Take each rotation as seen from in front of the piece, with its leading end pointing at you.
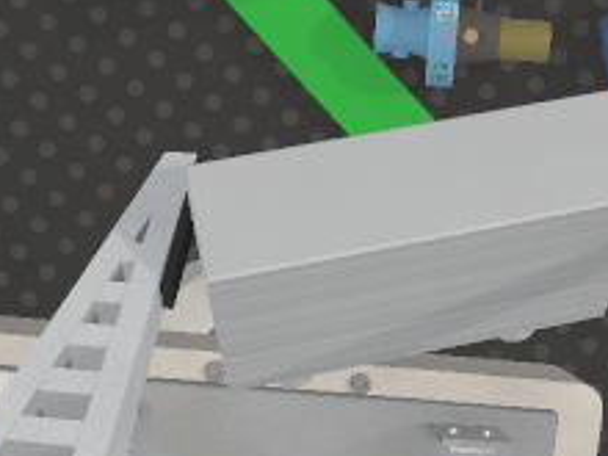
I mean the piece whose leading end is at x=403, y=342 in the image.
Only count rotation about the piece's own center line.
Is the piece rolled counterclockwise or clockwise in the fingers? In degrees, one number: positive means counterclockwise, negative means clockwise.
-19
